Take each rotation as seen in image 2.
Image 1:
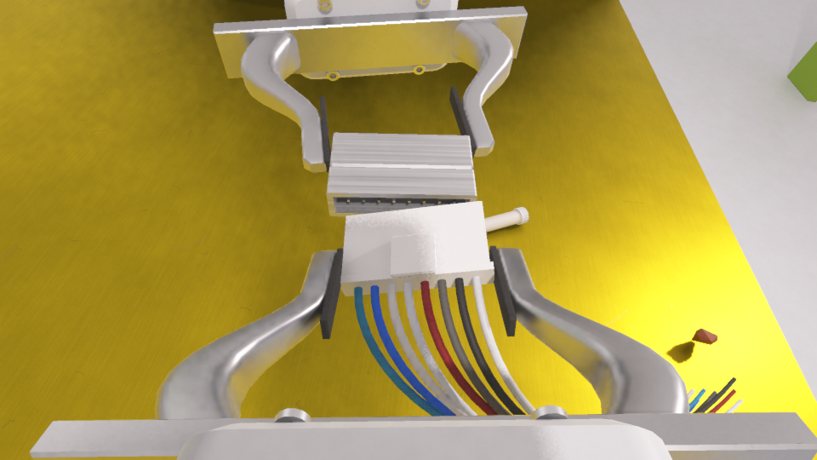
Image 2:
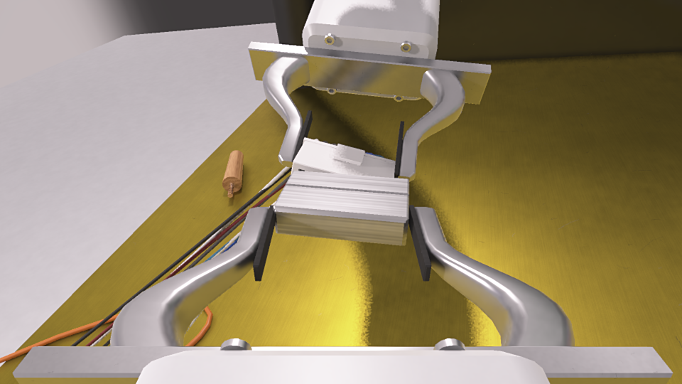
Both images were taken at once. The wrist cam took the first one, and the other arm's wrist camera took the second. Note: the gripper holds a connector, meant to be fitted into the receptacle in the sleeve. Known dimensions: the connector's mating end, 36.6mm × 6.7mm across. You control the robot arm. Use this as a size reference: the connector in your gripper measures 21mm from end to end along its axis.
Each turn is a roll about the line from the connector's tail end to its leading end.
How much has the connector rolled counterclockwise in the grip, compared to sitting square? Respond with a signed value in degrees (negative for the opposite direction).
-8
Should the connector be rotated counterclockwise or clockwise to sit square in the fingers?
counterclockwise
